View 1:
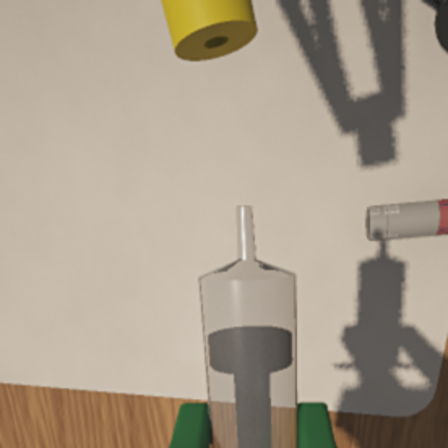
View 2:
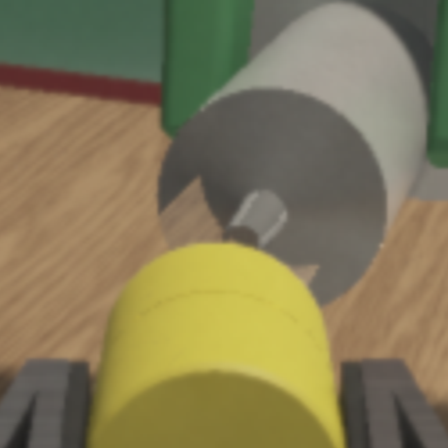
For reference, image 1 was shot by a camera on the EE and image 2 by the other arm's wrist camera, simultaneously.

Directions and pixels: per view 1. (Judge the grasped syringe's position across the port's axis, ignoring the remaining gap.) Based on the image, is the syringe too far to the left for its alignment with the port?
Yes
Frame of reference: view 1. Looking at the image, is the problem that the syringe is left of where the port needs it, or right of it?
It's left of it.
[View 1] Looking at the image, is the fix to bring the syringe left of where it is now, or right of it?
The fix is to bring it right.
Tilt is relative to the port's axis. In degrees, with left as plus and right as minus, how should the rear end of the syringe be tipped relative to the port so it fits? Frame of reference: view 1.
-12°
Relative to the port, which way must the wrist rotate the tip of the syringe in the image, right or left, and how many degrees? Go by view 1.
Left, 12 degrees
